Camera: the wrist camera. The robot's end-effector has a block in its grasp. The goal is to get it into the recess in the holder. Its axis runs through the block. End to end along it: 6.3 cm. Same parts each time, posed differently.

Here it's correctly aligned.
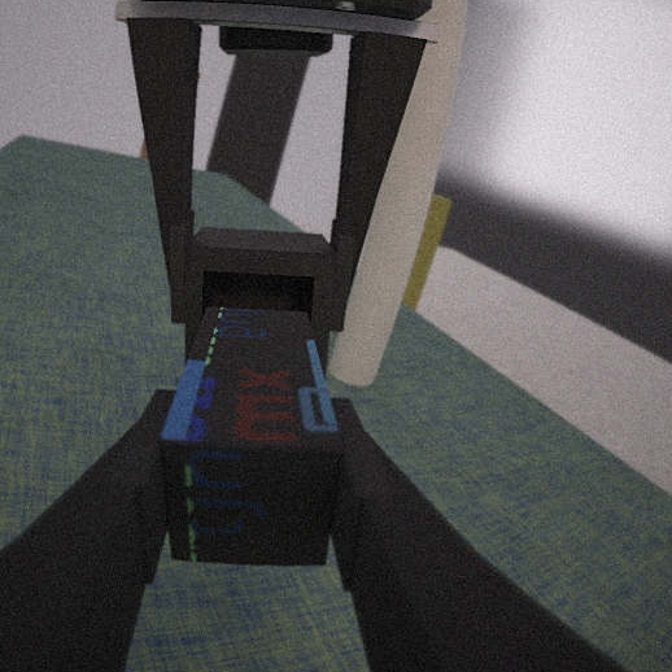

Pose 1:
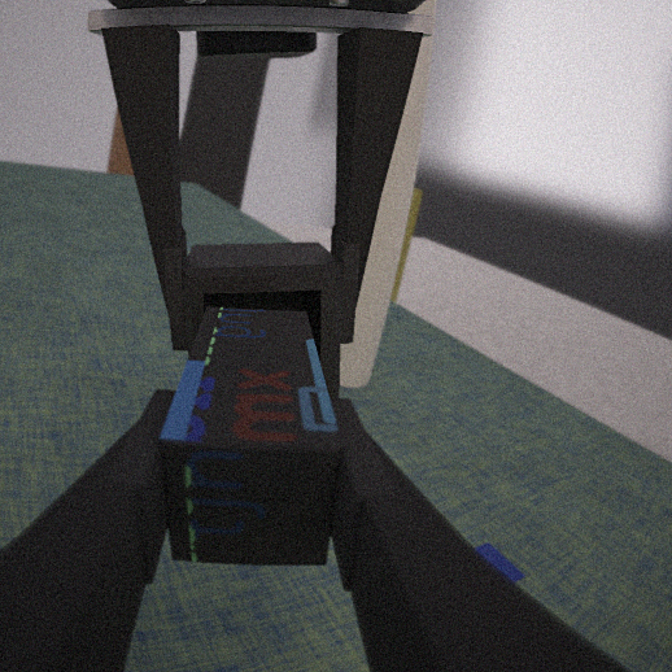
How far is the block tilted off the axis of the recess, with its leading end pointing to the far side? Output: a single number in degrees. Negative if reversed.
0

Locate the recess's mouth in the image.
(263, 347)

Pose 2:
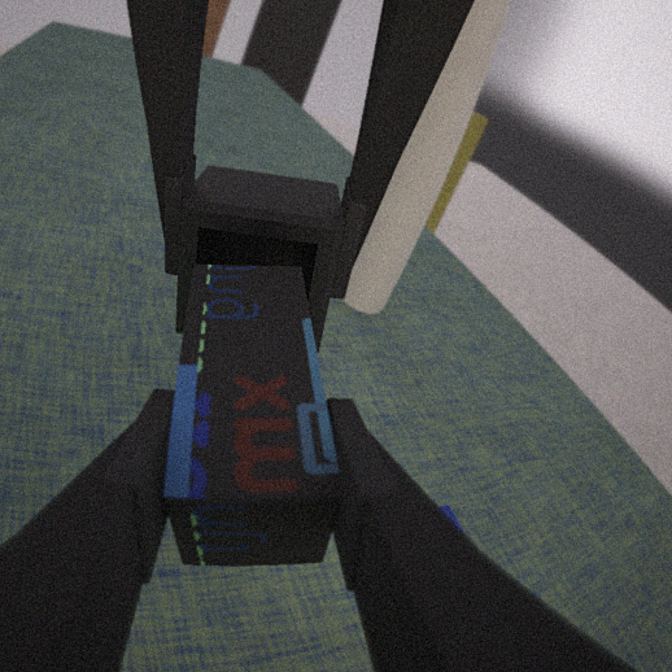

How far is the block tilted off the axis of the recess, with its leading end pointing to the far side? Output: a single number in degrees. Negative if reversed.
-6

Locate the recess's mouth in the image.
(251, 288)

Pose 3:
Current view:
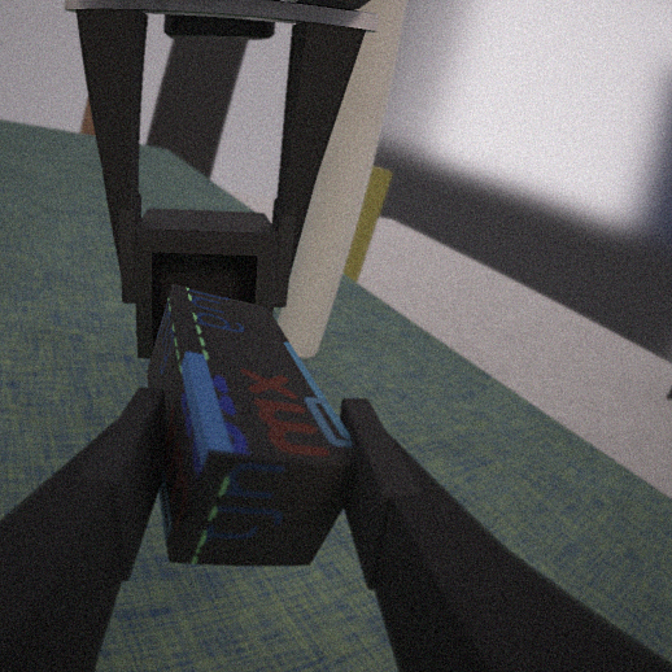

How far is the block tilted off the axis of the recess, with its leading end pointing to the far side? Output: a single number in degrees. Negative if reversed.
-3

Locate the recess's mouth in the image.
(203, 304)

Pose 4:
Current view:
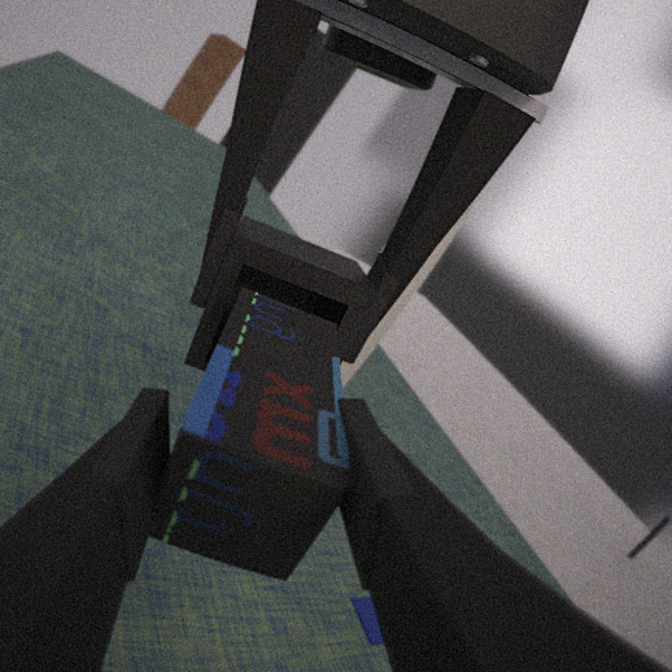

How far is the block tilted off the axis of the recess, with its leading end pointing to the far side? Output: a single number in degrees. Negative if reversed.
-3

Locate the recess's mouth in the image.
(275, 334)

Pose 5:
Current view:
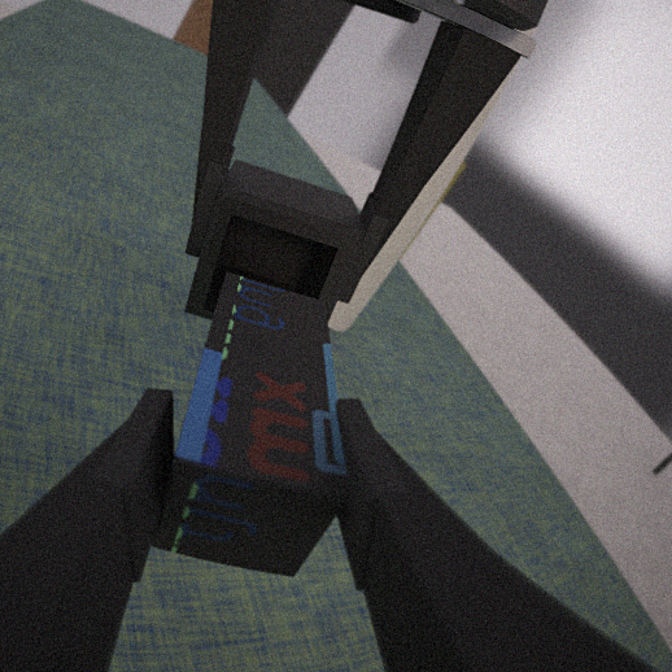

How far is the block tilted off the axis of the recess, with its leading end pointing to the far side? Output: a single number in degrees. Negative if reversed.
0

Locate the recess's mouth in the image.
(268, 280)

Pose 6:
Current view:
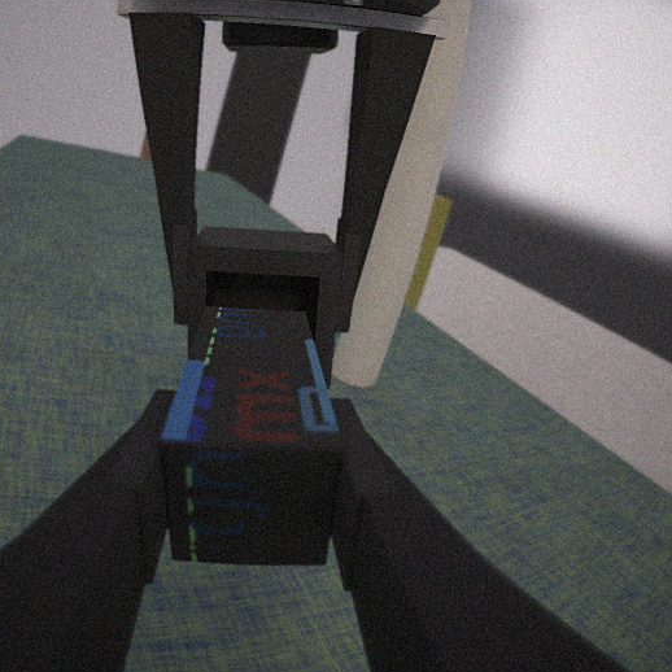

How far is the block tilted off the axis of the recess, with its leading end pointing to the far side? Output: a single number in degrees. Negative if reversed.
0

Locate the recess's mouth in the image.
(260, 327)

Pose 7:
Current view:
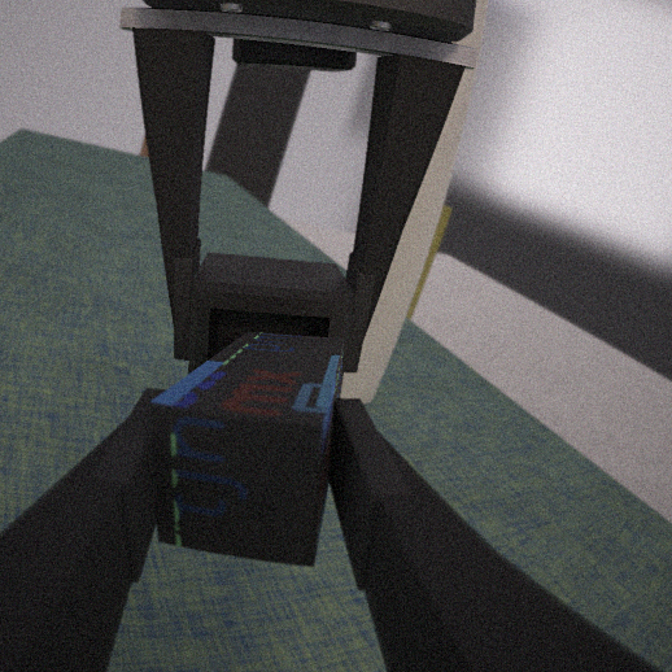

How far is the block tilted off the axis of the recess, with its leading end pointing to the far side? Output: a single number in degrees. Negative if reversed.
+11

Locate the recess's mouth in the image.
(265, 367)
